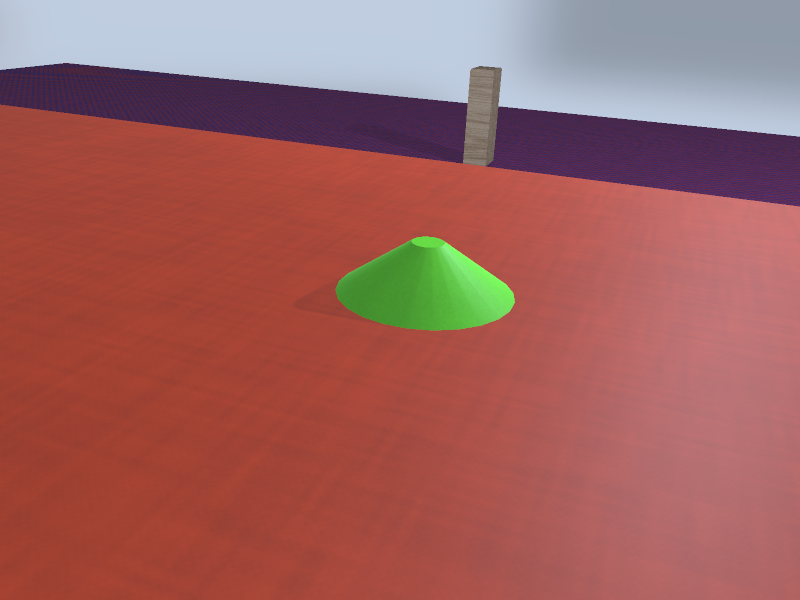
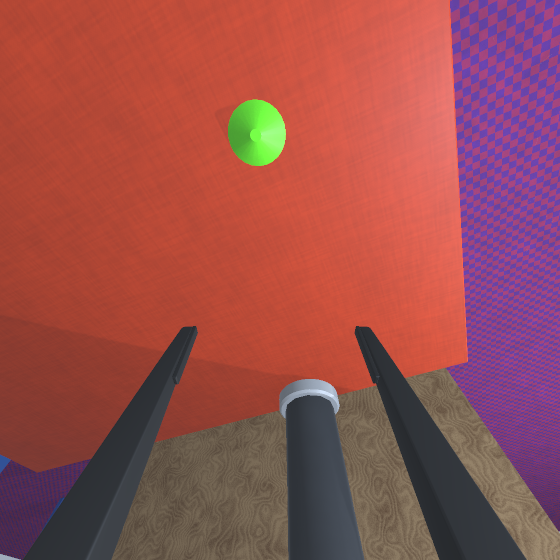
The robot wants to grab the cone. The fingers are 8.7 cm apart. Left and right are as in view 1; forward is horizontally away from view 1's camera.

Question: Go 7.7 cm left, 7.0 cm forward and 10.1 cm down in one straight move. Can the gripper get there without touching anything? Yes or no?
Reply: Yes
